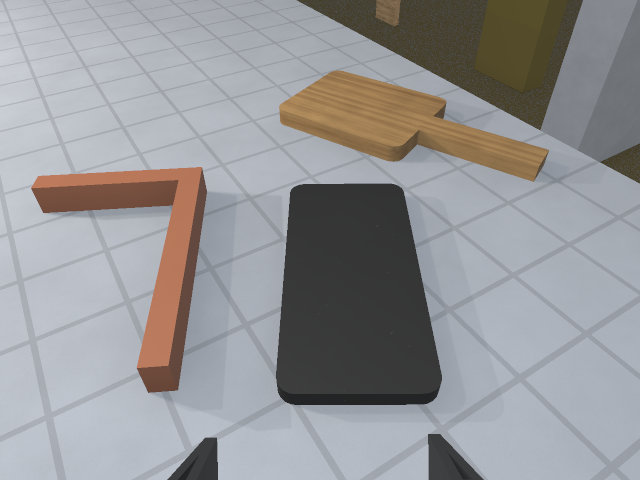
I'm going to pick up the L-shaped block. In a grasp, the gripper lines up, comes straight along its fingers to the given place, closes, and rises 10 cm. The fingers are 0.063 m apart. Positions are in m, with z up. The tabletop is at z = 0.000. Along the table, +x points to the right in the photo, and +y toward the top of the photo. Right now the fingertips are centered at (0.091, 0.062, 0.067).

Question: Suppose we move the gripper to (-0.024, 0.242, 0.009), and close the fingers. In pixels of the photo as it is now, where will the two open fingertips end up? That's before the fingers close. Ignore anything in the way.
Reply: (97, 222) and (194, 220)

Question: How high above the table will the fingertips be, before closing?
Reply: 0.009 m

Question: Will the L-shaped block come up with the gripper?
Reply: No.
